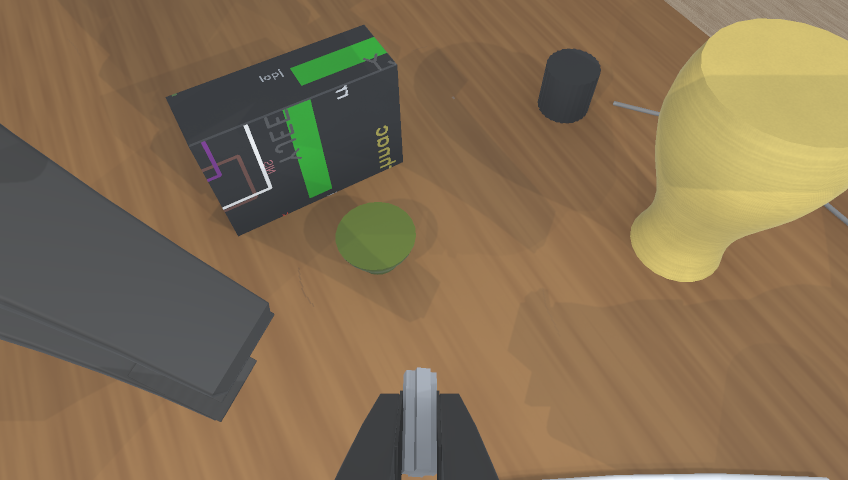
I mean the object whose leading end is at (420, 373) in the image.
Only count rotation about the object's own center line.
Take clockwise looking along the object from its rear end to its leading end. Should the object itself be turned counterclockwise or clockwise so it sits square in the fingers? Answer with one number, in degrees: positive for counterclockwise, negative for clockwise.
15.2
